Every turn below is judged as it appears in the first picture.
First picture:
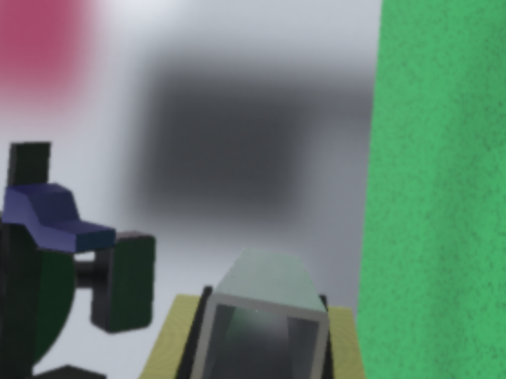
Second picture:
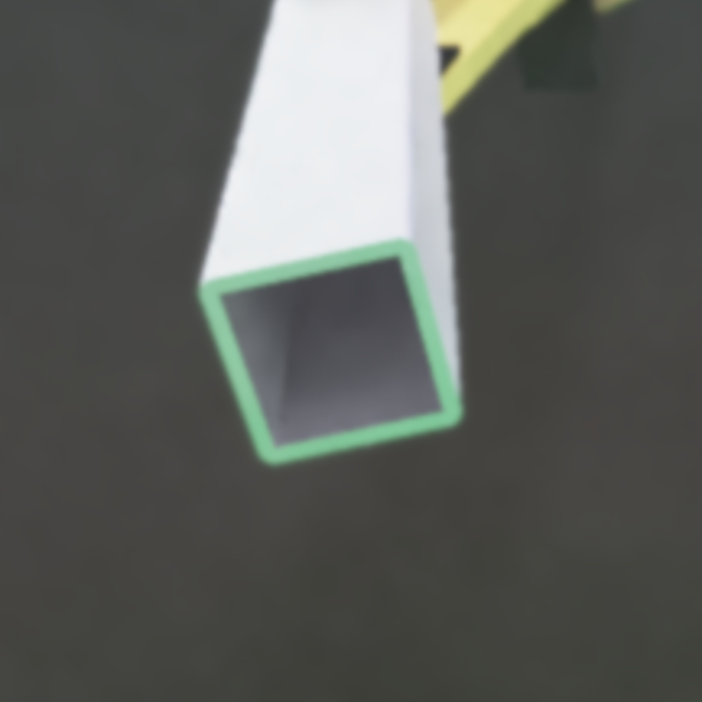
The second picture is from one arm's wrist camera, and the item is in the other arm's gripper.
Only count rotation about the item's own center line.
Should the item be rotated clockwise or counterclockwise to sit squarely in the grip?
counterclockwise
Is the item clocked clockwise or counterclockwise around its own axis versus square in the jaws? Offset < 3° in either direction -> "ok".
clockwise
